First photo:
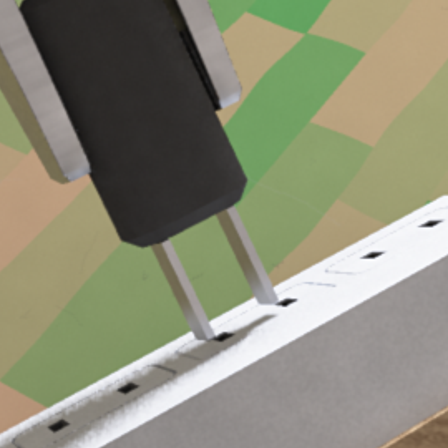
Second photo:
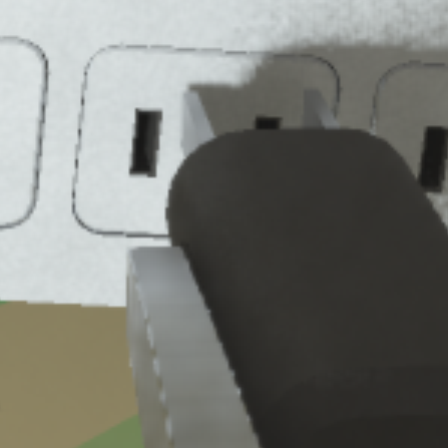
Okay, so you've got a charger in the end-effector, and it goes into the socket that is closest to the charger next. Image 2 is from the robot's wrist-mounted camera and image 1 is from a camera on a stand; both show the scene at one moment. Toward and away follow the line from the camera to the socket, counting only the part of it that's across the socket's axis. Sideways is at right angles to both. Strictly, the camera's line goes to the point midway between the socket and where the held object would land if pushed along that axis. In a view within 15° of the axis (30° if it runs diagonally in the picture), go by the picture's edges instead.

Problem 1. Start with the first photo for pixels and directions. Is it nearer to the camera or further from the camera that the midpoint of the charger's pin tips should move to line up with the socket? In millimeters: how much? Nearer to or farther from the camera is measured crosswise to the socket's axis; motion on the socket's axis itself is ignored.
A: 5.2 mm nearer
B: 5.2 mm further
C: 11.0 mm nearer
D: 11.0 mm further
B
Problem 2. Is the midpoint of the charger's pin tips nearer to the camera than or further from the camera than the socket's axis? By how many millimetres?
5.2 mm nearer
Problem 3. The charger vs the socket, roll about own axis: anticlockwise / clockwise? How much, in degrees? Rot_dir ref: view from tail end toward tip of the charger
5.1 deg anticlockwise
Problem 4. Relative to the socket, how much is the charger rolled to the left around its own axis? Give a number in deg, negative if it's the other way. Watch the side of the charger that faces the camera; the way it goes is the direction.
-5.1
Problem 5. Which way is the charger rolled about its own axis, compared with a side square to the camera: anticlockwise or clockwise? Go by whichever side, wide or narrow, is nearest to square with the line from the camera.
Anticlockwise
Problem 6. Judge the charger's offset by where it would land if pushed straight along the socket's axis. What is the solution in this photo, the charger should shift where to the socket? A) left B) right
B
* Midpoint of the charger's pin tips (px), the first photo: (238, 321)
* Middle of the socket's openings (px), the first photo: (254, 319)
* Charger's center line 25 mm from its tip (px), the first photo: (174, 188)
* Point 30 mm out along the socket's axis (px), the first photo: (179, 163)
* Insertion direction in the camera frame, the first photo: [0.41, 0.90, 0.12]
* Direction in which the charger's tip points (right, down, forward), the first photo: [0.41, 0.90, 0.12]
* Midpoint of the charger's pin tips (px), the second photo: (248, 116)
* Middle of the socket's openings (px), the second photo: (205, 146)
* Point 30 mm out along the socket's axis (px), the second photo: (260, 288)
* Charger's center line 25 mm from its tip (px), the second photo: (300, 229)
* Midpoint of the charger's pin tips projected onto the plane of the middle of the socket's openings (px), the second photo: (245, 109)
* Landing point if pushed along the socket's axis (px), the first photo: (243, 331)
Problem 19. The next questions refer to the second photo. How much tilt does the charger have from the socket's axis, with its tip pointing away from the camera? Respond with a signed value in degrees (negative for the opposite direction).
-0.1
